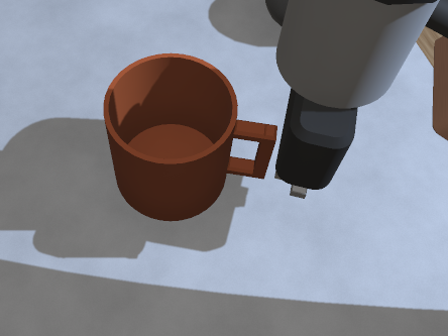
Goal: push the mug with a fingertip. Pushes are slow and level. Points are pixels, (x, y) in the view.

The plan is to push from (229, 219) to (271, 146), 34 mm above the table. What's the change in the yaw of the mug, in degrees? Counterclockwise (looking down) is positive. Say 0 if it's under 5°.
33
